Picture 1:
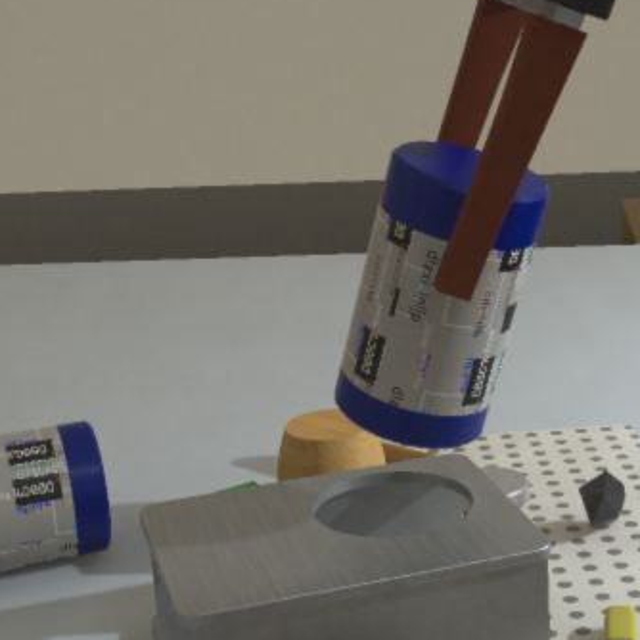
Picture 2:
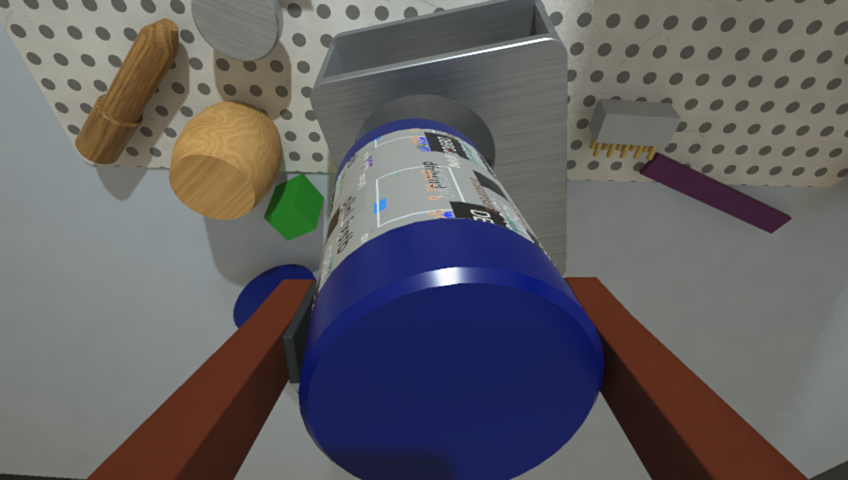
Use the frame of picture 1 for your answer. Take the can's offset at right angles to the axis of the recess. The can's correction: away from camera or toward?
Toward the camera.
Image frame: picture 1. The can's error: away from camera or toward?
Away from the camera.
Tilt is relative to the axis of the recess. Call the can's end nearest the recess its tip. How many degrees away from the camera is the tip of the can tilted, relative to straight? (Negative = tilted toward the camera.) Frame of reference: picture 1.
6°
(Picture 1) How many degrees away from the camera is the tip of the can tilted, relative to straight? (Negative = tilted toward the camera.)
6°
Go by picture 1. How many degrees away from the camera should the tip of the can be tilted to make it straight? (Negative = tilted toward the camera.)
-6°
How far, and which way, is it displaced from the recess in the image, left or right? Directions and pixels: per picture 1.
8.4 mm right
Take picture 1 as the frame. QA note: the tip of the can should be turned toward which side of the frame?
Right
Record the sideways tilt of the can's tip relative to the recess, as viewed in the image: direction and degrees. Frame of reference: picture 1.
Left, 16°
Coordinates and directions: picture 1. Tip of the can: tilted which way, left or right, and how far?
16° to the left
